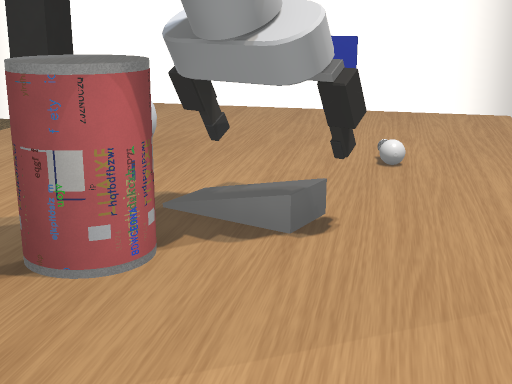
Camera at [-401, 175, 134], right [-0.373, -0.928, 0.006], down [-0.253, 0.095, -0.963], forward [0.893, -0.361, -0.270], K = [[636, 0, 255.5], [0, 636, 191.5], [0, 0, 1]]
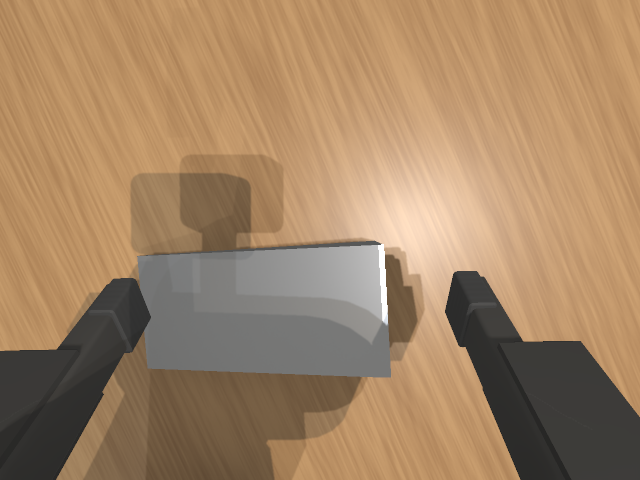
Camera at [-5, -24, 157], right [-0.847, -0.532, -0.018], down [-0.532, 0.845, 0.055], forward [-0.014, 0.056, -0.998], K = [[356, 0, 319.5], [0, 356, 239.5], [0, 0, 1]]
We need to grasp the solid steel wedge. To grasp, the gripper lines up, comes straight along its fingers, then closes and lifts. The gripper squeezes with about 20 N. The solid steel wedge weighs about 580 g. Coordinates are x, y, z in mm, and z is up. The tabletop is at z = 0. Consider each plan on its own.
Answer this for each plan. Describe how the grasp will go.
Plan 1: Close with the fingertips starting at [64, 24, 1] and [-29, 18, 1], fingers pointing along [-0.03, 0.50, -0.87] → A finger hits the solid steel wedge on the way in.
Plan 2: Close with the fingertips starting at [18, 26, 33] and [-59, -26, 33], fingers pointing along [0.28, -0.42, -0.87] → The fingers miss it, and close on air.
